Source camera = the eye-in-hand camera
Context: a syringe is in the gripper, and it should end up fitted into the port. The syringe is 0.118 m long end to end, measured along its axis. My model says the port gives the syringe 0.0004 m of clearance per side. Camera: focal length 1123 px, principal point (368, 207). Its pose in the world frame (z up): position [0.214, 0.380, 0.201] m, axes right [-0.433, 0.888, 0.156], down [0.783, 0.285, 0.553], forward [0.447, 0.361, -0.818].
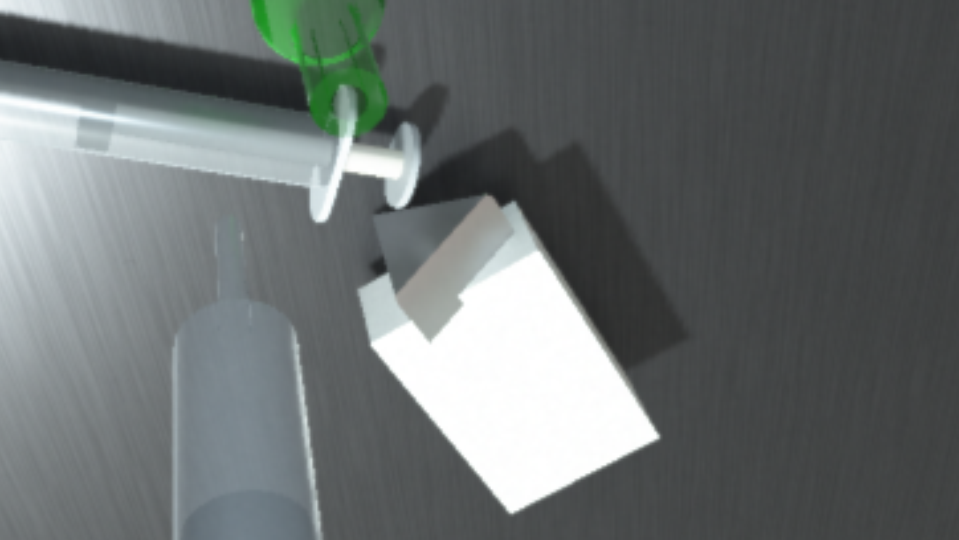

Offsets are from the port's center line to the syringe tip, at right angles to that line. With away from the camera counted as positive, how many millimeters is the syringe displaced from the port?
15.4 mm

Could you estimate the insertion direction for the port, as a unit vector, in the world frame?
[0.00, 0.00, -1.00]

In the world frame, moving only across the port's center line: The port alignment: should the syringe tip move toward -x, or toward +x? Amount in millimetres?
23.1 mm -x

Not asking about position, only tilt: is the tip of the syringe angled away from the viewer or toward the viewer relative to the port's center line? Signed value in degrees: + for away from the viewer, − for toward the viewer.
-1.2

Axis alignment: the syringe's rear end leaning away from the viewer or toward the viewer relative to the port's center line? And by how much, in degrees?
1.2 degrees away

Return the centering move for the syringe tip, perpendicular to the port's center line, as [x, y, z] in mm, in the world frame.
[-23.1, 7.5, 0.0]

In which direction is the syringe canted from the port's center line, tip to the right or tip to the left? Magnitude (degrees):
1.3 degrees right
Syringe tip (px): (228, 225)
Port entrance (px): (349, 103)
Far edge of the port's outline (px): (351, 119)
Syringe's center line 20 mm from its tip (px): (234, 320)
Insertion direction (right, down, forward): [-0.16, -0.55, 0.82]
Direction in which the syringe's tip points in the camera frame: [-0.14, -0.57, 0.81]

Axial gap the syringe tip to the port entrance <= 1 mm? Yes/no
Yes
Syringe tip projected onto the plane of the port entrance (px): (228, 224)
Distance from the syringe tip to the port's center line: 24.3 mm
